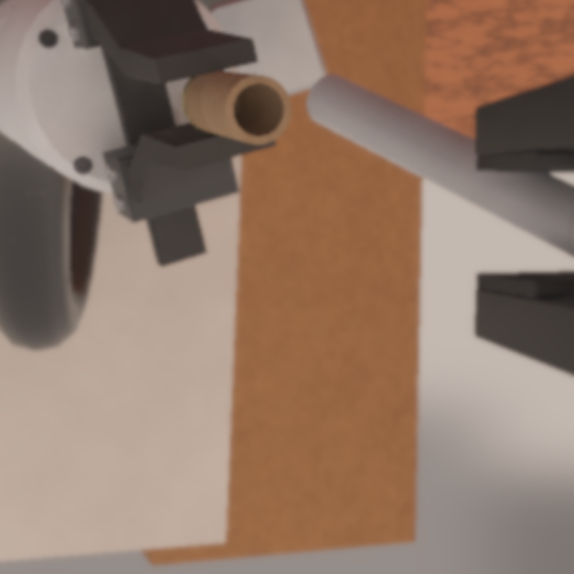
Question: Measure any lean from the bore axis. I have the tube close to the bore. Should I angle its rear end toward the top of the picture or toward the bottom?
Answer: Top
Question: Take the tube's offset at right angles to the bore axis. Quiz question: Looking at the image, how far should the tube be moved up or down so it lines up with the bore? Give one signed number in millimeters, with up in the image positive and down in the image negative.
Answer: -4.4 mm
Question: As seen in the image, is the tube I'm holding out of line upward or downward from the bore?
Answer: upward
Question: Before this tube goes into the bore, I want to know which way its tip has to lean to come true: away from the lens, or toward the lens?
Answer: Away from the lens
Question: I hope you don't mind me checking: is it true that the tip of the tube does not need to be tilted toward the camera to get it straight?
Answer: Yes
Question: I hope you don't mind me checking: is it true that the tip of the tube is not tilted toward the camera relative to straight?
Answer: No
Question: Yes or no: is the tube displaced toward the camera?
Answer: No
